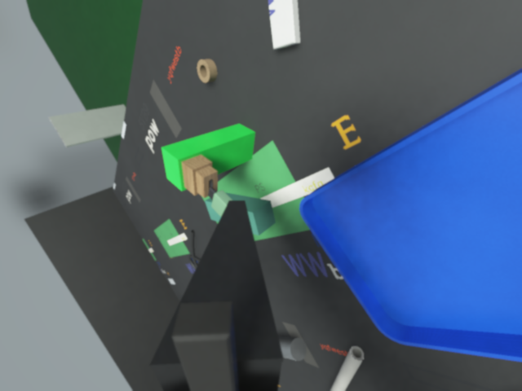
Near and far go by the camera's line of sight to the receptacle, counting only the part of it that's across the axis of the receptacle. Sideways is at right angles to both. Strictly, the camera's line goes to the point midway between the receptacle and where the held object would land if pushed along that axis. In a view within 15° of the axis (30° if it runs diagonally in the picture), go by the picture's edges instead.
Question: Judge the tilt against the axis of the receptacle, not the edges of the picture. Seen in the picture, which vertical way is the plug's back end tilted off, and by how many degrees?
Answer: Down, 7.0°

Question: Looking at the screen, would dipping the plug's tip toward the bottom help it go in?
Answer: Yes

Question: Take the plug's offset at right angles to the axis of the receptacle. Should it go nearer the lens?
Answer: Yes

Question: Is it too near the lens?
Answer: No

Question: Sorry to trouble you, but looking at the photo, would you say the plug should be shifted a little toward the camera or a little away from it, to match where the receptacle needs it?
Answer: toward

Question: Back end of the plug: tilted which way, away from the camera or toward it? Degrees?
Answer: Away from the camera, 9.6°

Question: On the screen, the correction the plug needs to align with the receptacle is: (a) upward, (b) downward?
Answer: (a) upward

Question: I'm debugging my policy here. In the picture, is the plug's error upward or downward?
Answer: Downward

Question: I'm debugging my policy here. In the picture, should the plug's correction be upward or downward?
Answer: Upward
